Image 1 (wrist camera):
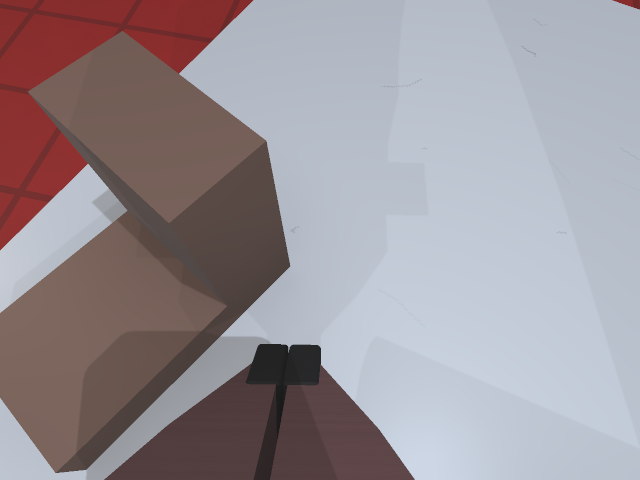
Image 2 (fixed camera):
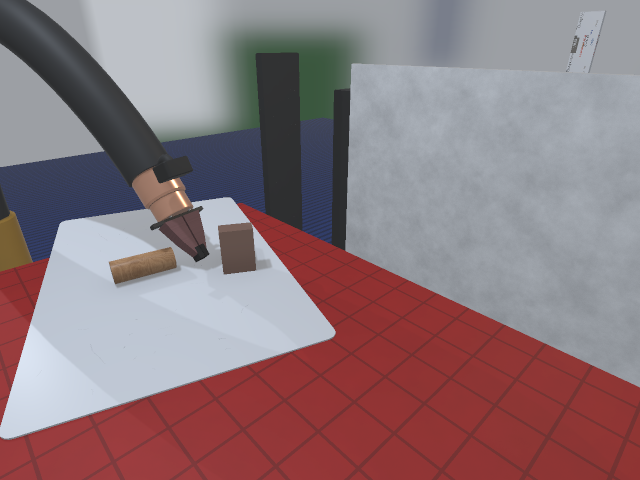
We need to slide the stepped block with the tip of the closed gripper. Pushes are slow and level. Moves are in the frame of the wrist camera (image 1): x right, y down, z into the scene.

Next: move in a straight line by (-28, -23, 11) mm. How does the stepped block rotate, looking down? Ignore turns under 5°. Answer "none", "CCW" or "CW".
none

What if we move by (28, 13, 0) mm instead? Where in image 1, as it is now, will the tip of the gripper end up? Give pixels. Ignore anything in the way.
(389, 422)

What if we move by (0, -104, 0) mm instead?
(289, 2)
